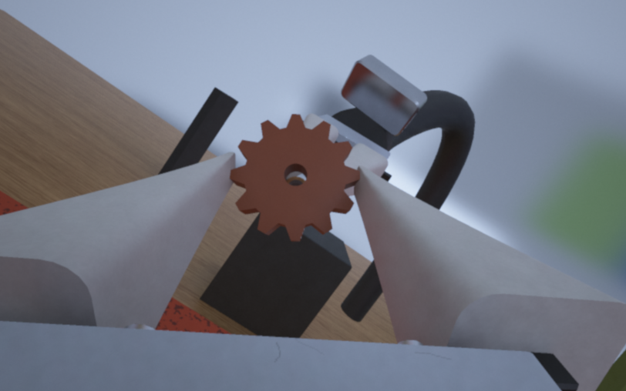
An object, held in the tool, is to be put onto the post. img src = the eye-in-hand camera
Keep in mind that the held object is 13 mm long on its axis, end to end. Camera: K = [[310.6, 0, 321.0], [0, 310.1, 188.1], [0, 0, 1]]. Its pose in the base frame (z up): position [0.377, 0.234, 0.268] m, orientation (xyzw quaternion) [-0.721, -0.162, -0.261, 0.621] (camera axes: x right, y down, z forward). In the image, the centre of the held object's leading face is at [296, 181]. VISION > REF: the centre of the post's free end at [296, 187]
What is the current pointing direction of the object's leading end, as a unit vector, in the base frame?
[0.23, 0.93, -0.28]
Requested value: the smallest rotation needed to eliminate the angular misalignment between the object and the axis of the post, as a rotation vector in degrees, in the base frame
[7, 0, 6]
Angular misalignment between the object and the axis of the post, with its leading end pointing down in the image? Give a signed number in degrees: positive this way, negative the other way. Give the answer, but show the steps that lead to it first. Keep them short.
Leading end at [296, 181]
10 mm back along its center line: [295, 176]
If it were straight, that would be at [296, 180]
The difference has a component of 3.8 px up in the image
At about 2.47 px/mm, that's 3.8 / 2.47 = 1.5 mm
Its back end leans asin(1.5 / 10) = 9° that way, so its leading end points down in the image
Answer: 9
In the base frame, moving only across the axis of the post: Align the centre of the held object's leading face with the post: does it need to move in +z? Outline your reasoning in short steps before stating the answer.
Move right ≈ 0.0 mm, along [0.83, 0.00, 0.56]
Move down in the image ≈ 2.5 mm, along [0.55, -0.22, -0.81]
z: 0.0 × 0.56 + 2.5 × -0.81 = -2.0 mm
Answer: No
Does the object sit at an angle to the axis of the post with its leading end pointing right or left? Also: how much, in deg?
Right, 1°
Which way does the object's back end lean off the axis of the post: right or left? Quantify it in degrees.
Left, 1°
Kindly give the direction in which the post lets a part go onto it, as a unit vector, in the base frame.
[0.13, 0.98, -0.18]
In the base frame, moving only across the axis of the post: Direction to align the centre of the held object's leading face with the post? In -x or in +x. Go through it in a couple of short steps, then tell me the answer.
Move right ≈ 0.0 mm, along [0.83, 0.00, 0.56]
Move down in the image ≈ 2.5 mm, along [0.55, -0.22, -0.81]
x: 0.0 × 0.83 + 2.5 × 0.55 = 1.4 mm
Answer: +x
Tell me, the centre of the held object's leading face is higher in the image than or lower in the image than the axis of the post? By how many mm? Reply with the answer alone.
Higher, 2.5 mm
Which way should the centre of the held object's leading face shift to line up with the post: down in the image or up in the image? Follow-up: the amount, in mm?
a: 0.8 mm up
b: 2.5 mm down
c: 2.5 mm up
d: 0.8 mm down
b
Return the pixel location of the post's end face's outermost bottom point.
[295, 193]
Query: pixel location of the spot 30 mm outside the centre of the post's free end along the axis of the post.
[296, 184]
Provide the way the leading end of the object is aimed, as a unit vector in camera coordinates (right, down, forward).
[-0.06, 0.19, 0.98]
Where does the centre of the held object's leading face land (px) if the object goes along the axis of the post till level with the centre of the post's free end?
[296, 182]
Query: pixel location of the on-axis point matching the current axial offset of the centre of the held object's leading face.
[296, 187]
